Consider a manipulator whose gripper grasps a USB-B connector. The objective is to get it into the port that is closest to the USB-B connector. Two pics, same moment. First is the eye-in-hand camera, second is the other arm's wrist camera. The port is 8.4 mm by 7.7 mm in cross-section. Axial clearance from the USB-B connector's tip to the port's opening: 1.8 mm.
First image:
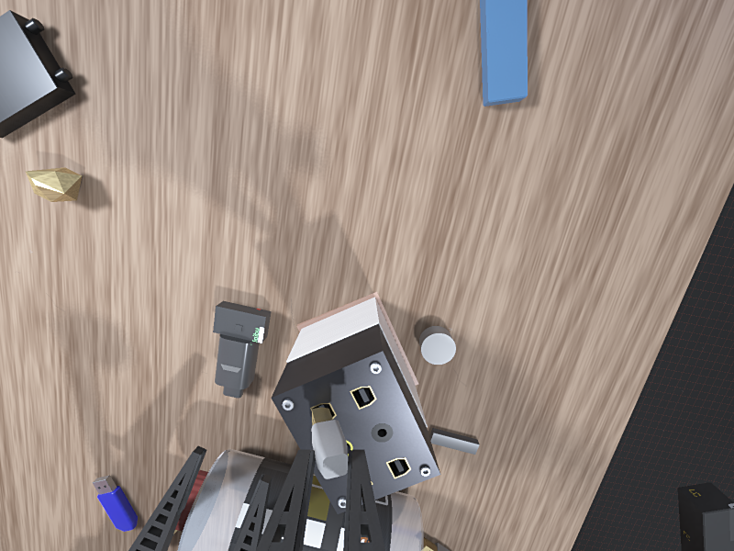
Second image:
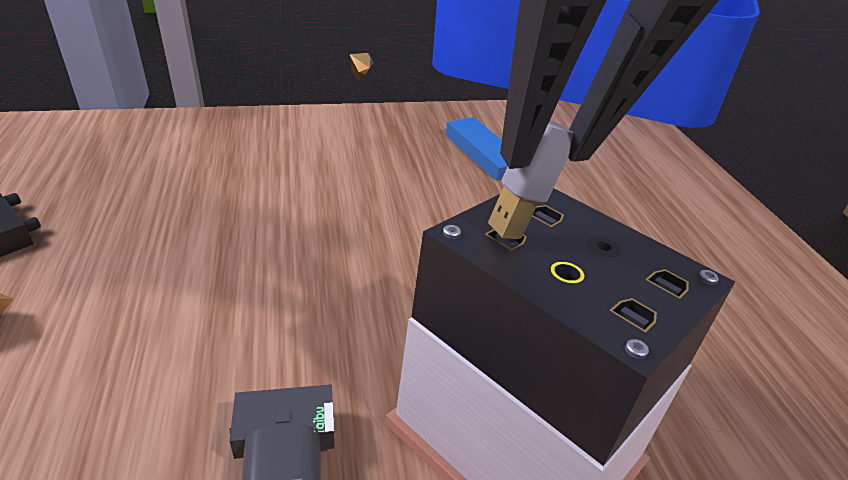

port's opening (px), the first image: (324, 412)
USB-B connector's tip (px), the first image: (320, 416)
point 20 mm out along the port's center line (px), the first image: (318, 447)
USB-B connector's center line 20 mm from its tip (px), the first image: (329, 445)
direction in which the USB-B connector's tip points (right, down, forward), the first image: [-0.30, -0.13, 0.95]
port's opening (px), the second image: (507, 236)
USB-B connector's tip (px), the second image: (505, 232)
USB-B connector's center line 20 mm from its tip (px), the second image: (535, 165)
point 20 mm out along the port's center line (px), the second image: (523, 172)
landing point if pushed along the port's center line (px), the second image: (504, 237)
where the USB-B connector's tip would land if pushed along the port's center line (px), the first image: (321, 413)

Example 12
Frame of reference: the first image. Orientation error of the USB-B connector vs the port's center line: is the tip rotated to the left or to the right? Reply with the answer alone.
left

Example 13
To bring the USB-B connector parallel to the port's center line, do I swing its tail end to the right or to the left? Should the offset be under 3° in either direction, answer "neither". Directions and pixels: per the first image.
left

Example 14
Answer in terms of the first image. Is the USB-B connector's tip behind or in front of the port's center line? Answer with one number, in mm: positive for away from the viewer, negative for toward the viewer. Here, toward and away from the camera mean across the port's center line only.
0

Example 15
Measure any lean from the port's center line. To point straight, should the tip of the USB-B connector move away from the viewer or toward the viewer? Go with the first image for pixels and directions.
toward

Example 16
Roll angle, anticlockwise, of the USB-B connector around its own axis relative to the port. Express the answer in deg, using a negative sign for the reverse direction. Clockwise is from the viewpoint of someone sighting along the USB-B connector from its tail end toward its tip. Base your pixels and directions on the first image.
-24

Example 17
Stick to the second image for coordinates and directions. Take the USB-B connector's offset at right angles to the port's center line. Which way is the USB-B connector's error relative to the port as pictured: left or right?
Left

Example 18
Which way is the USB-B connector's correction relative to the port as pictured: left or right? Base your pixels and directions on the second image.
Right
